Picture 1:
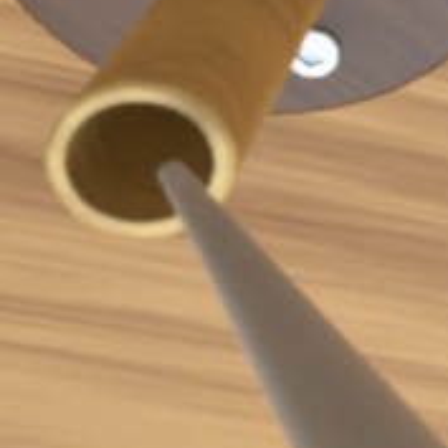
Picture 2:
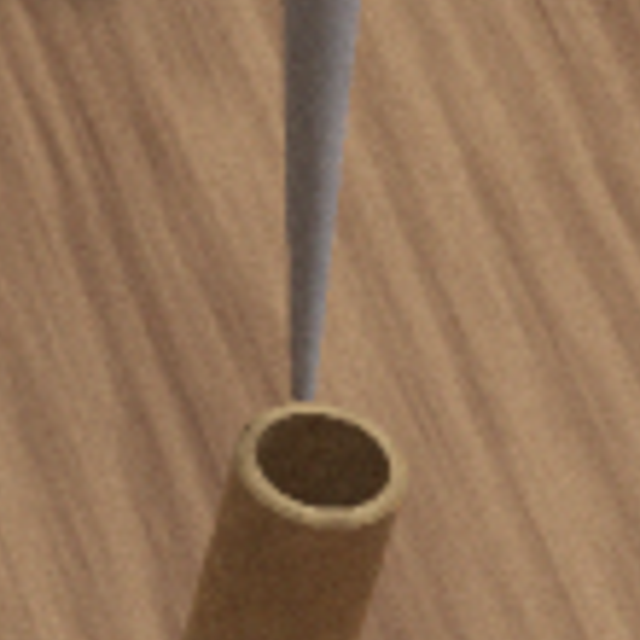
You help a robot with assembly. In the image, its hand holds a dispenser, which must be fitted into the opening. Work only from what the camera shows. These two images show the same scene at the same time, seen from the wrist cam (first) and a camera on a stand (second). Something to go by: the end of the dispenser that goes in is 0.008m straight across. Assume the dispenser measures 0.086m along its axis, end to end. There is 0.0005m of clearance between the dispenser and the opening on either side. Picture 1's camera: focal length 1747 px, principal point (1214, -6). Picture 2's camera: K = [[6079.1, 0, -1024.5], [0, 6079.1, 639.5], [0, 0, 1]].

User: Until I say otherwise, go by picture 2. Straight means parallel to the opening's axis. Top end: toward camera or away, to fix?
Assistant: toward
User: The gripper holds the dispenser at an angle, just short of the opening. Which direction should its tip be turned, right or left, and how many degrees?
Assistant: Left, 12 degrees
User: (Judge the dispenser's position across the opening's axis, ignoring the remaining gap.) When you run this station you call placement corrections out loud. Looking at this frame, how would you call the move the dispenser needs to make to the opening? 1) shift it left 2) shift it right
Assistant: 2
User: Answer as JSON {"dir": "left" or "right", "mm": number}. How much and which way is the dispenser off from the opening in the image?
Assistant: {"dir": "left", "mm": 2.4}
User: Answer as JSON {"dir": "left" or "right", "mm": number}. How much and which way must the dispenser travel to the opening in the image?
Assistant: {"dir": "right", "mm": 2.4}
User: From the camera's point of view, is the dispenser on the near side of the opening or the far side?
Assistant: The far side.
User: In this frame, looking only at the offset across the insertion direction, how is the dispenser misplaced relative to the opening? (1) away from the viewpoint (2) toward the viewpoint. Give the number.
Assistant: 1
